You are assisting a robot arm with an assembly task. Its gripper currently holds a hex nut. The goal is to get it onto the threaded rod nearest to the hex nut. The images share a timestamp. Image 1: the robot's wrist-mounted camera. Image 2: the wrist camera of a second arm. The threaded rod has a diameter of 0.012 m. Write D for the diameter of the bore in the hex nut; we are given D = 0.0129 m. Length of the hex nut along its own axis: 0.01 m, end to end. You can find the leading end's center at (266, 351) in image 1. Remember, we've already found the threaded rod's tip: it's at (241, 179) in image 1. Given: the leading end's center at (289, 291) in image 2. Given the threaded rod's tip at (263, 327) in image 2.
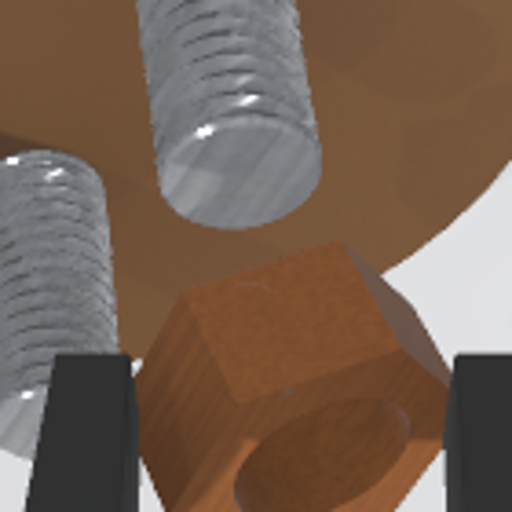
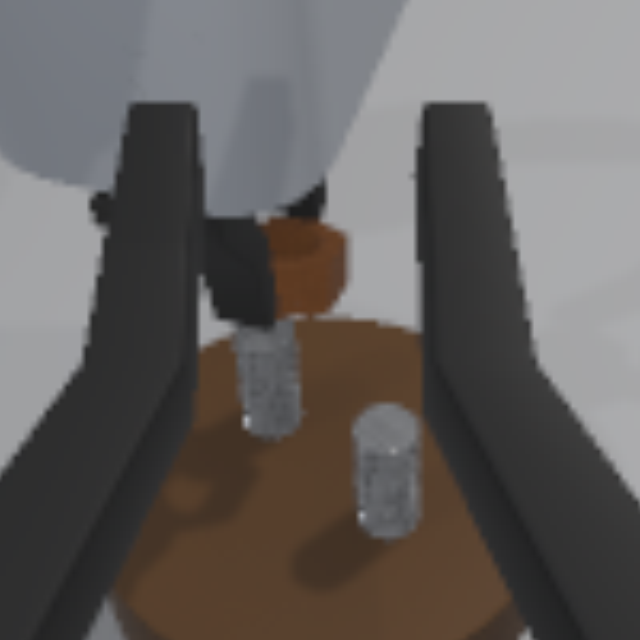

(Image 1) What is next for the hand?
Swing the hex nut's back end 15 degrees to the left and 2 degrees further from the camera, pivoting on its leading end. Shift the hex nut 5.7 mm nearer to the camera. Then slide it straight on.
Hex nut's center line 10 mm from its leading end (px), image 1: (321, 460)
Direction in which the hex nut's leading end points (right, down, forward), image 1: [-0.38, -0.77, 0.52]
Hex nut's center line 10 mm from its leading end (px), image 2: (288, 243)
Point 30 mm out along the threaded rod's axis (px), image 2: (251, 208)
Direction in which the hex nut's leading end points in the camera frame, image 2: [0.02, 0.89, 0.45]
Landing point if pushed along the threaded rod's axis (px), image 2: (292, 332)
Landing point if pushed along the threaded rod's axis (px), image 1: (248, 230)
